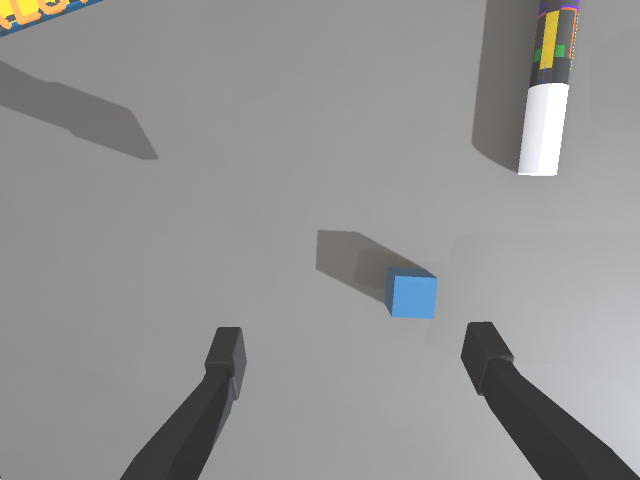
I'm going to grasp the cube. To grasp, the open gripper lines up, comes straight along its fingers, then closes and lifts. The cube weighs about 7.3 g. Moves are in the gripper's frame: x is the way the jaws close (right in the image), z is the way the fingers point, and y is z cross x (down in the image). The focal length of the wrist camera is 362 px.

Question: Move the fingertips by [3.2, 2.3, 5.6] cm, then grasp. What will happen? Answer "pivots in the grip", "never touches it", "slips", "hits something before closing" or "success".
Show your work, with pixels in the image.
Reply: Open fingertips: [333, 297] and [479, 294]
Their height above the table: 1.1 cm
Way in: clear.
The fingers overlap it by 1.1 cm from their tips.
Width at the pads: 2.0 cm
Once gripped, the pads press on it head-on.
Weight: about 7.3 g
Center of mass: [409, 291]
The pads can hold that.
Answer: success

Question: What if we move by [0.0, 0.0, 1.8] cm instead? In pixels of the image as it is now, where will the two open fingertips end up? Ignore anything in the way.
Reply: [253, 310] and [446, 306]

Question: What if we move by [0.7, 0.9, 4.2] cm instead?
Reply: [278, 291] and [441, 288]
